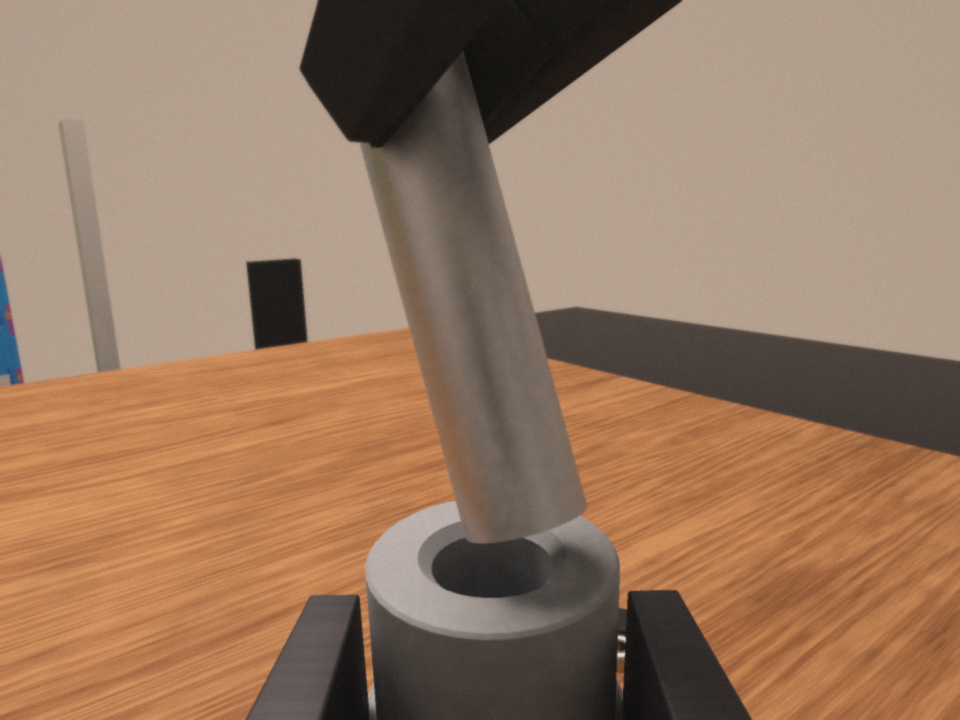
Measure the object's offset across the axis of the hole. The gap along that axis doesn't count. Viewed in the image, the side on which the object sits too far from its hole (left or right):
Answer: Right

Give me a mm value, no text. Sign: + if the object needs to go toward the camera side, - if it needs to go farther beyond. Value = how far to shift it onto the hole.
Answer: -2.0

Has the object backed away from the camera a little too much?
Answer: No

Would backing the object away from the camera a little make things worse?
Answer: No

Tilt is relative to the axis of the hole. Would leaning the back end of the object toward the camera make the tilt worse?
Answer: No

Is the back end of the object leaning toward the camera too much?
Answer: No

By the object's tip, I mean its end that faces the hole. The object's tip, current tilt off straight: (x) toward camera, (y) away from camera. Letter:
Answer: x

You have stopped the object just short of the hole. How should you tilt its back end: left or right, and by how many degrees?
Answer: Right, 14.4°
